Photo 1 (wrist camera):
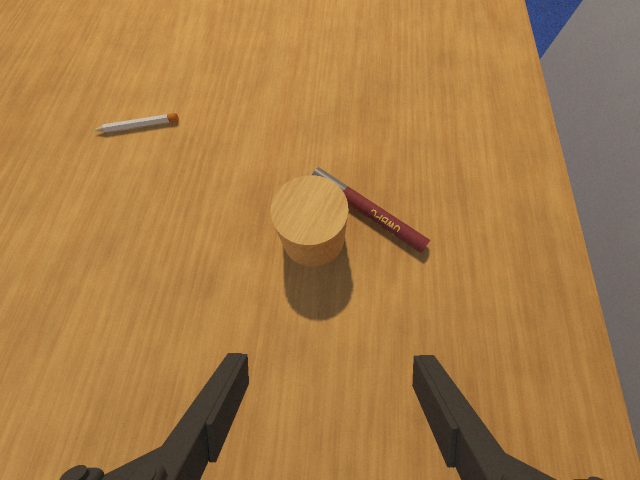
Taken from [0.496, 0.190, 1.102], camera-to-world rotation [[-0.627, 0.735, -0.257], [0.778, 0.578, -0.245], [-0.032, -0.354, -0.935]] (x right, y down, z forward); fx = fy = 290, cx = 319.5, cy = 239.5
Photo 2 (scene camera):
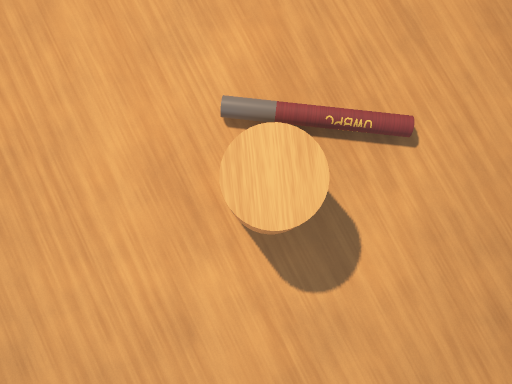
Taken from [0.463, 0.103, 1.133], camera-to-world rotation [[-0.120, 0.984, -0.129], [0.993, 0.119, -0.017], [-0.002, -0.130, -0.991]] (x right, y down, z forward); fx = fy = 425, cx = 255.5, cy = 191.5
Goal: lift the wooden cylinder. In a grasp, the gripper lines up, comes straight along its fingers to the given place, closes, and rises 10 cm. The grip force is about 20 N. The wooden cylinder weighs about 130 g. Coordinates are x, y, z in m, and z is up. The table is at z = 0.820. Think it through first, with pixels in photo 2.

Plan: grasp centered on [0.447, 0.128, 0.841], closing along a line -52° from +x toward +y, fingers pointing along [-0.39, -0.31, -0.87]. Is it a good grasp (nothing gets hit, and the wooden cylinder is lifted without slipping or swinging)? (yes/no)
Open fingertips: [256, 254] and [335, 205]
Their height above the table: 0.021 m
Way in: clear.
The fingers overlap it by 0.006 m from their tips.
They only catch its edge, so the first finger pushes it aside.
Answer: no
